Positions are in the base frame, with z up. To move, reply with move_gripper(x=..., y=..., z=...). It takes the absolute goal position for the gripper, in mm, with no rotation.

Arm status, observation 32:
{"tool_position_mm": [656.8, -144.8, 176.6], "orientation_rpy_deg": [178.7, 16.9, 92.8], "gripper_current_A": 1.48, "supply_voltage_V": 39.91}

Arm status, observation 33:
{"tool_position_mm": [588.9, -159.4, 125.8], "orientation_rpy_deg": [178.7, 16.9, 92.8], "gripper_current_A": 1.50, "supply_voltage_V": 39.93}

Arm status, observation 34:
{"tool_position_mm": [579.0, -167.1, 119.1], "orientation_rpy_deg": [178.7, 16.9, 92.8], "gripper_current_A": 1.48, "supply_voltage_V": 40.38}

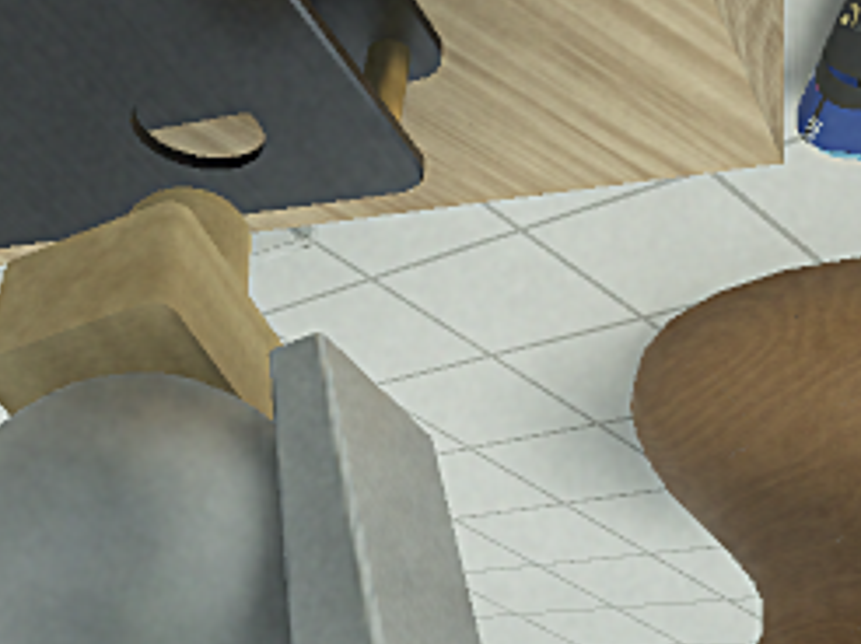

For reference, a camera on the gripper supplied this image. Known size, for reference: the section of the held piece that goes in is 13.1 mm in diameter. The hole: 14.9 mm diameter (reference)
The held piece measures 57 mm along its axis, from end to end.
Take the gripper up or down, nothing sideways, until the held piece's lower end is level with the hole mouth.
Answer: move_gripper(x=579.0, y=-167.1, z=104.2)
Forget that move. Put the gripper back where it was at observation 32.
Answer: move_gripper(x=656.8, y=-144.8, z=176.6)
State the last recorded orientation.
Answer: [178.7, 16.9, 92.8]
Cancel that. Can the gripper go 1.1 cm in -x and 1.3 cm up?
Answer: move_gripper(x=568.0, y=-167.1, z=132.1)
